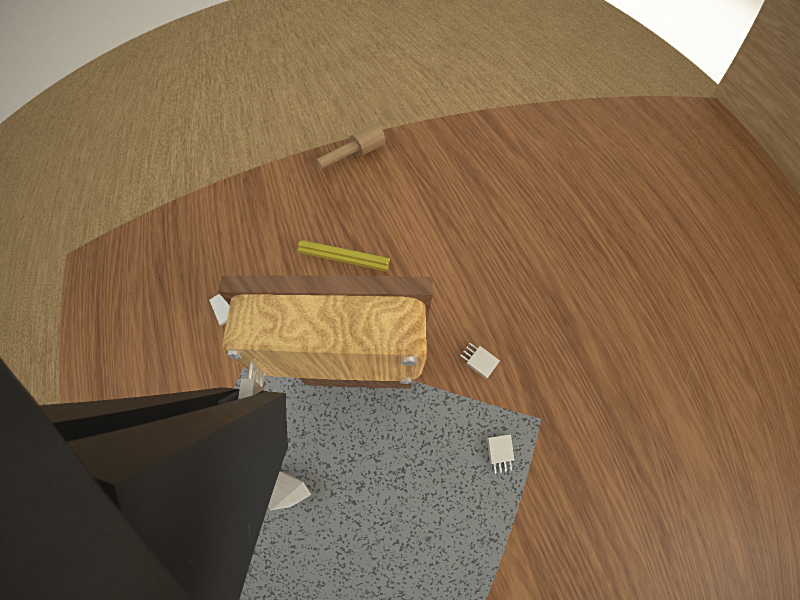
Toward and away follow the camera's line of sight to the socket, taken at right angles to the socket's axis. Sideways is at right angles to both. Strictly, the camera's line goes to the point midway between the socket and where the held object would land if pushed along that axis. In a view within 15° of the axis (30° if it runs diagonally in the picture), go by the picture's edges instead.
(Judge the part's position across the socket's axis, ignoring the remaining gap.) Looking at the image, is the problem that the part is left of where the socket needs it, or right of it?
It's left of it.

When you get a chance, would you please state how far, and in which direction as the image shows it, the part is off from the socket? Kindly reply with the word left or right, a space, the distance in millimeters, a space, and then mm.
left 1.2 mm

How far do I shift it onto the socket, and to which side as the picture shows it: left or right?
1.2 mm to the right

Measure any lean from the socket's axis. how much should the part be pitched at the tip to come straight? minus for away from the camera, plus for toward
+5°

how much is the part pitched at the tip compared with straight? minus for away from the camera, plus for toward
-5°

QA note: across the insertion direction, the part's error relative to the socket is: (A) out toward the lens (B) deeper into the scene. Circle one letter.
A

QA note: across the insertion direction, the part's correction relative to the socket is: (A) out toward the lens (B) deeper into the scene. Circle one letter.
B
